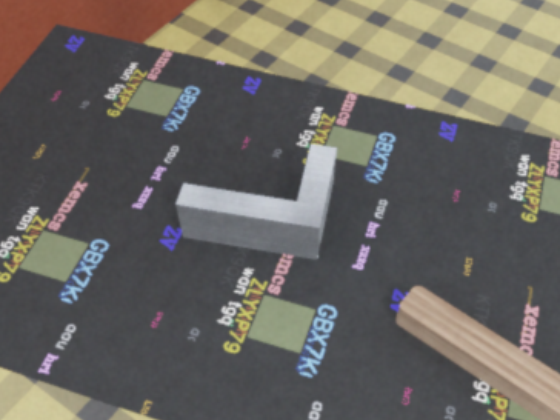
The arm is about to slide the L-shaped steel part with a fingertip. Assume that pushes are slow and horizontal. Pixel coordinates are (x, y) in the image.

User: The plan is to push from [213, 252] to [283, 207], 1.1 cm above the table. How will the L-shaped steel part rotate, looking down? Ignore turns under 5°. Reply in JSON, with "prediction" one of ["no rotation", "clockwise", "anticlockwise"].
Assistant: {"prediction": "clockwise"}
